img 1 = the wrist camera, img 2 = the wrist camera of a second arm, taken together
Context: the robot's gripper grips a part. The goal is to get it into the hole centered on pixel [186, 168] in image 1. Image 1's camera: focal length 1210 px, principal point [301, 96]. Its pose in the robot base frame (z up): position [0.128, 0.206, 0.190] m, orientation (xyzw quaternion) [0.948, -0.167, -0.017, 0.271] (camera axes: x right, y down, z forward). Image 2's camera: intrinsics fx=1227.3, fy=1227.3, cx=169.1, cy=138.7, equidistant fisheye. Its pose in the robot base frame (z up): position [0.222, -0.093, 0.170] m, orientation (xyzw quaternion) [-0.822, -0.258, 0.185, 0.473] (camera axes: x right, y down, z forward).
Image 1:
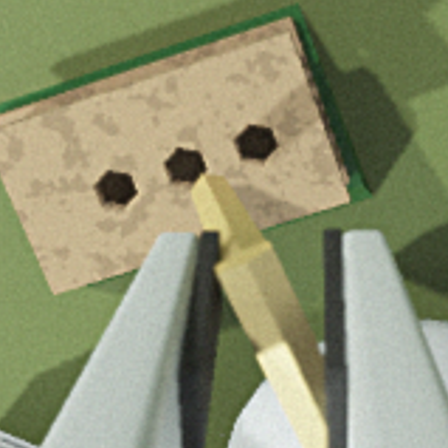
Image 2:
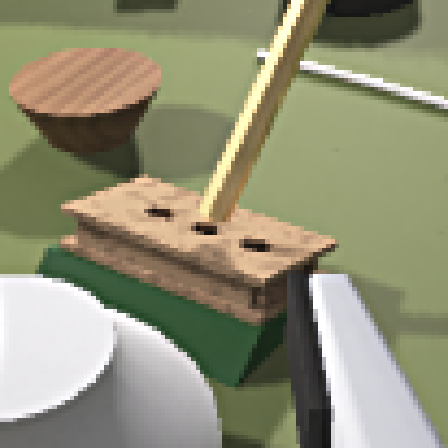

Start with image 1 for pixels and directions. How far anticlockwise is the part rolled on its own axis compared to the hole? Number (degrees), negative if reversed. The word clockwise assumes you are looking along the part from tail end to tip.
5
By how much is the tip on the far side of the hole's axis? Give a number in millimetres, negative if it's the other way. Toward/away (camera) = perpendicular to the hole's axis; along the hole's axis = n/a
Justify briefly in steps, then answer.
Image 1: tip at [211, 192], hole at [186, 168]
Image 2: tip at [212, 217], hole at [207, 228]
Let g be the gap along the axis, d the offset away from image 1's camera, and s the offset to the right in image 1
s ≈ 5.3 mm
In image 1 it looks 2.8 mm out along the axis: 0.38 g + 0.93 d - 0.03 s = 2.8
In image 2 it looks 2.5 mm out along the axis: 0.93 g - 0.14 d - 0.34 s = 2.5
Solving: g = 4.8 mm, d = 1.2 mm
=> 1.2
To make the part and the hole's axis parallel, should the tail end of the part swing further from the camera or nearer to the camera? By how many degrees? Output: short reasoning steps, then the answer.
Tip at [211, 192]
50 mm back along its center line: [235, 241]
If it were straight, that would be at [176, 338]
The difference has a component of 100.9 px nearer to the camera
At about 6.93 px/mm, that's 100.9 / 6.93 = 14.6 mm
Its tail end leans asin(14.6 / 50) = 17° that way, so its tip points further from the camera
=> Further, 17°
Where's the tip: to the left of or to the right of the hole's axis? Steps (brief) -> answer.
Tip at [211, 192], hole at [186, 168]
Gap along the axis ≈ 4.8 mm
Pushed straight in, it lands at [214, 182]
Its miss has a component of 30.7 px to the right
Scale that way ≈ 5.75 px/mm
Offset = 30.7 / 5.75 = 5.3 mm
=> Right
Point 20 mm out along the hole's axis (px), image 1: [172, 214]
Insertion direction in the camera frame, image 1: [0.02, -0.31, 0.95]
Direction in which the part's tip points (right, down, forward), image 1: [-0.14, -0.05, 0.99]
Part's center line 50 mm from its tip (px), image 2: [304, 15]
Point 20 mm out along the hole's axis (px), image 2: [216, 145]
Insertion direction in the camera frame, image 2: [-0.09, 0.95, 0.30]
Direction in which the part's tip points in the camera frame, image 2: [-0.38, 0.88, 0.27]
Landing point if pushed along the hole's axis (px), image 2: [210, 237]
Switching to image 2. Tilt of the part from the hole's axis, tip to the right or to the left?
Left
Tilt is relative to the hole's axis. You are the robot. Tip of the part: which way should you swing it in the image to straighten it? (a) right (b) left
a
